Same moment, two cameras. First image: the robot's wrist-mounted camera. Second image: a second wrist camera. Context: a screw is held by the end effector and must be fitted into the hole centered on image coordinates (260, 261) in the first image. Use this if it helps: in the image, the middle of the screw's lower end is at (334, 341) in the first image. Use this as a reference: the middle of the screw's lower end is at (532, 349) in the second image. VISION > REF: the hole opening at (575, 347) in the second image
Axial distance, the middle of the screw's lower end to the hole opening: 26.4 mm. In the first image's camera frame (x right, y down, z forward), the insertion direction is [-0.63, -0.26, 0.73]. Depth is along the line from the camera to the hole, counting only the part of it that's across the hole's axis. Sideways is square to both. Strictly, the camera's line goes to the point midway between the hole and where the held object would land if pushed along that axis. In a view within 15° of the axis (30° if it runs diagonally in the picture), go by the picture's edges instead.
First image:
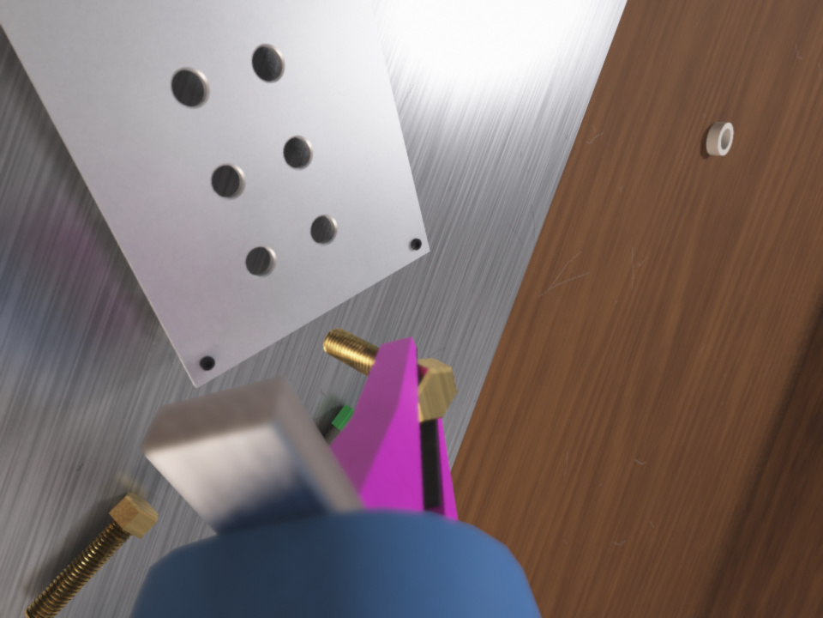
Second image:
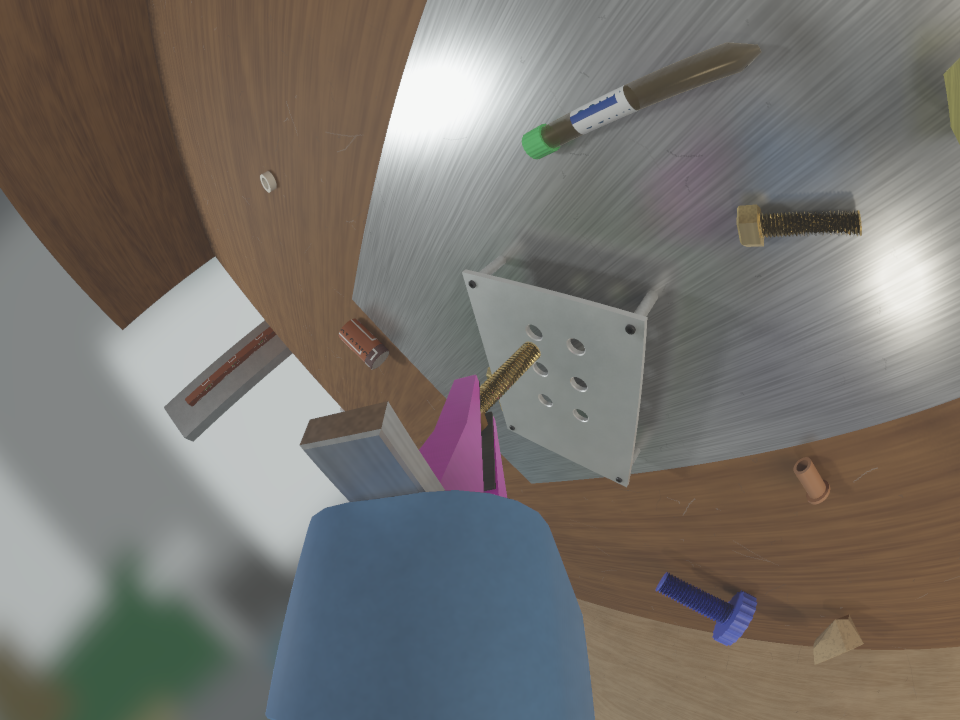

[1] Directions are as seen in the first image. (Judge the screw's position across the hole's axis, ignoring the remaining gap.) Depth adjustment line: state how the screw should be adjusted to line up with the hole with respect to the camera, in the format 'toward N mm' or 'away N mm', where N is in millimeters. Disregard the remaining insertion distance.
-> toward 16.9 mm
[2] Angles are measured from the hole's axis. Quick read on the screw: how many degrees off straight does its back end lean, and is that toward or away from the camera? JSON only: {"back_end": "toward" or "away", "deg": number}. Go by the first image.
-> {"back_end": "away", "deg": 1.9}
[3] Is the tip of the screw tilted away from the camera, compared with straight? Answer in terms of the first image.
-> No
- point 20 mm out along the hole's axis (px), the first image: (293, 276)
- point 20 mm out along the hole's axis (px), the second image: (551, 376)
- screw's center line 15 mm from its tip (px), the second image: (507, 374)
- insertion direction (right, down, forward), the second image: [0.63, -0.62, 0.47]
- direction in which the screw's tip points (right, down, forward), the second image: [0.66, -0.60, 0.46]
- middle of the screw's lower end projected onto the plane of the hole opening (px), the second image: (568, 309)
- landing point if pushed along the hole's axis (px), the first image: (289, 315)
